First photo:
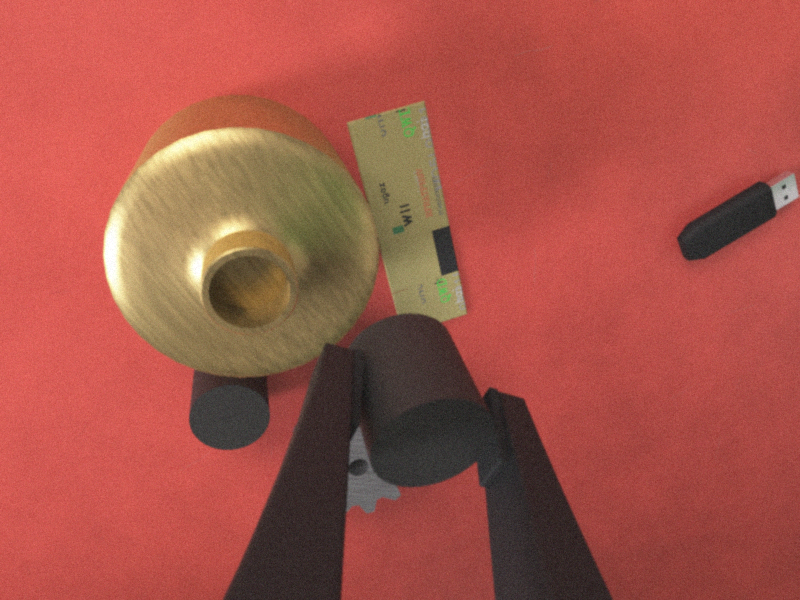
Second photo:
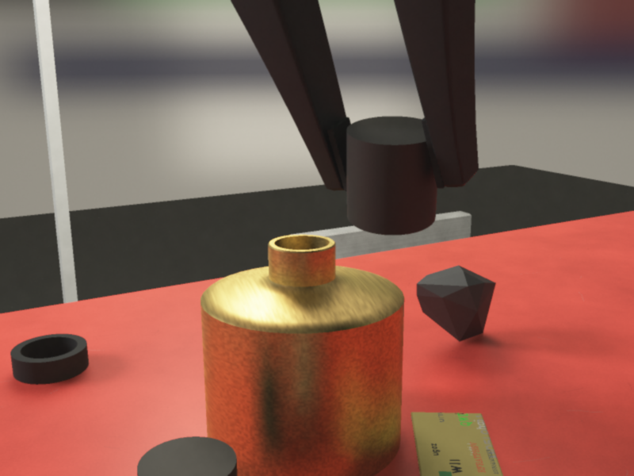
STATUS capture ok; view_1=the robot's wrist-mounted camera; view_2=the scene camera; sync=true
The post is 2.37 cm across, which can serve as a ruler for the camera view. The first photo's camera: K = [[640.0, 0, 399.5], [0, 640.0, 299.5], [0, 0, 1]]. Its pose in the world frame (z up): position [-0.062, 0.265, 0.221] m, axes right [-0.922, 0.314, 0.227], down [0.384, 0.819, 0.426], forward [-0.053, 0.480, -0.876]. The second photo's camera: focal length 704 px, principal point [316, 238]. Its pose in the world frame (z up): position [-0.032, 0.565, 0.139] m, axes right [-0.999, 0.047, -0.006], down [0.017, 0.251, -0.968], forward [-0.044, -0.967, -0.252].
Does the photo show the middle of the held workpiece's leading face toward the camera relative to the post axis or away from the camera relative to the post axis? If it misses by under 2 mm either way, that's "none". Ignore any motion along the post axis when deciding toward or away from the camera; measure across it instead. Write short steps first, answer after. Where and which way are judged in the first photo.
The first photo: leading end at [398, 357], post at [250, 292]
The second photo: leading end at [391, 216], post at [301, 242]
Let g be the gap along the axis, d the offset away from the first photo's camera, and s the offset to the right in the first photo
s ≈ 30.8 mm
In the first photo it looks 17.5 mm out along the axis: 0.42 g + 0.88 d - 0.21 s = 17.5
In the second photo it looks 7.9 mm out along the axis: 0.97 g - 0.26 d - 0.03 s = 7.9
Solving: g = 14.5 mm, d = 20.3 mm
So: Away
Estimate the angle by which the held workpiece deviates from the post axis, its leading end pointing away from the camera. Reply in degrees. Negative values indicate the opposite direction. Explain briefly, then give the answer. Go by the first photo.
If it were straight, the held workpiece would be seen about 33° from end-on
It's seen about 45° from end-on
Its rear end leans 45 - 33 = 12° away from the camera, so its leading end points toward the camera
So: -12
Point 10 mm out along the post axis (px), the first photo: [251, 310]
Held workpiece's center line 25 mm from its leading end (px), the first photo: [428, 433]
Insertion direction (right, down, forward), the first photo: [-0.23, -0.43, 0.88]
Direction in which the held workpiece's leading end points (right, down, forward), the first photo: [-0.26, -0.60, 0.76]
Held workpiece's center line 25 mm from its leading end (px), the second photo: [393, 139]
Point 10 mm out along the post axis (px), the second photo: [301, 214]
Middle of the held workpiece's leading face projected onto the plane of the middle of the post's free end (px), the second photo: [390, 260]
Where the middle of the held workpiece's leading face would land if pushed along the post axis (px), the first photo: [386, 329]
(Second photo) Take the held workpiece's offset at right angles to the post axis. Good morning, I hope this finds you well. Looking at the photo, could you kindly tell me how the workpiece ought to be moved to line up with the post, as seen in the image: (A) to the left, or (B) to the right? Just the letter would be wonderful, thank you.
A
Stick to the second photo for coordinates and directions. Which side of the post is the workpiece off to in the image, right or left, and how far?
Right, 29.5 mm
